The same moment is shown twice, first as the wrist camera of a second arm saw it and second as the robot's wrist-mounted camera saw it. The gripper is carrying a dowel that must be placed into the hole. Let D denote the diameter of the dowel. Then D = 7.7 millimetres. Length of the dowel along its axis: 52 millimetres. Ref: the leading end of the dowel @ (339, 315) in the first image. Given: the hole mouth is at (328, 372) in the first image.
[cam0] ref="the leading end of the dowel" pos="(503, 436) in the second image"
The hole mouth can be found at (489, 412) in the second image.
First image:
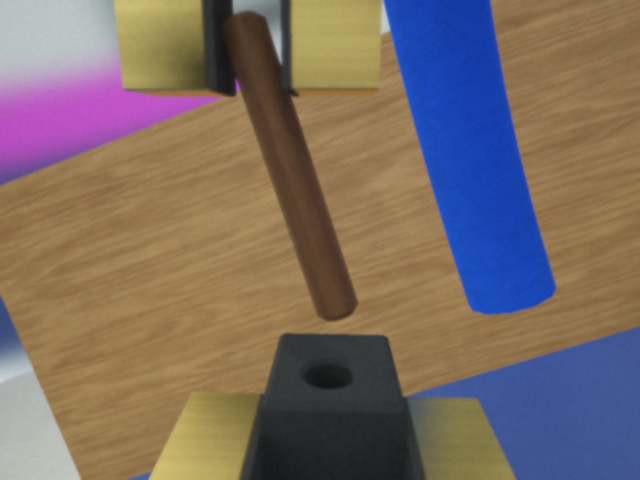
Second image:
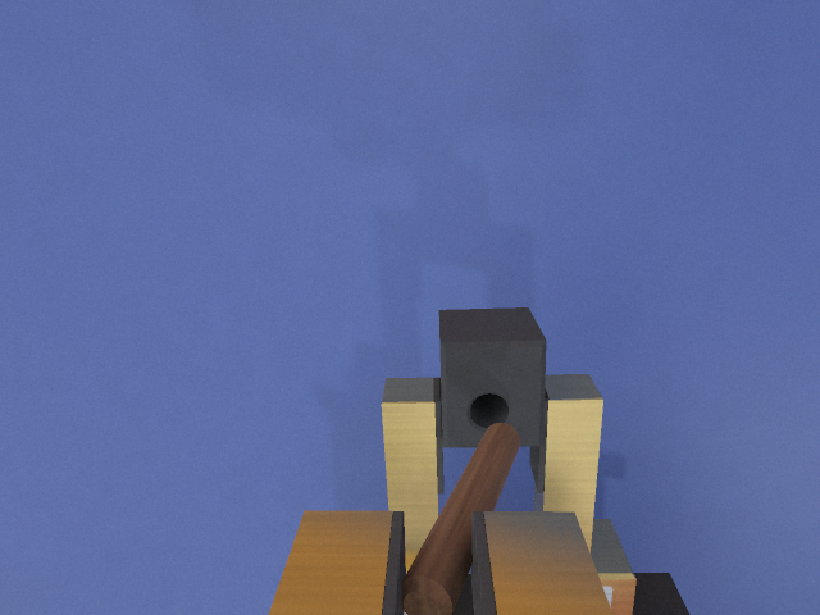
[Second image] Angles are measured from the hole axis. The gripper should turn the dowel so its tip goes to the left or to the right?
So the tip goes to the left.
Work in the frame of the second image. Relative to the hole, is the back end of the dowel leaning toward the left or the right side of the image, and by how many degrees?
Toward the left side, 17.2 degrees
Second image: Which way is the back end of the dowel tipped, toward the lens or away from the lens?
Toward the lens
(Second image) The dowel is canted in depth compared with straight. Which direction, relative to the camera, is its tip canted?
Away from the camera
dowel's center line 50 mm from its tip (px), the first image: (245, 32)
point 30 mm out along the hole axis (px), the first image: (329, 212)
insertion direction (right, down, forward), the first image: [0.00, 0.97, 0.24]
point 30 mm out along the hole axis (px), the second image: (505, 489)
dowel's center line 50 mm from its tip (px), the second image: (427, 596)
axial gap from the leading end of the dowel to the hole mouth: 11 mm
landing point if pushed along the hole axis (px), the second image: (497, 412)
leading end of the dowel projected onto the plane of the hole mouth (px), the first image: (339, 372)
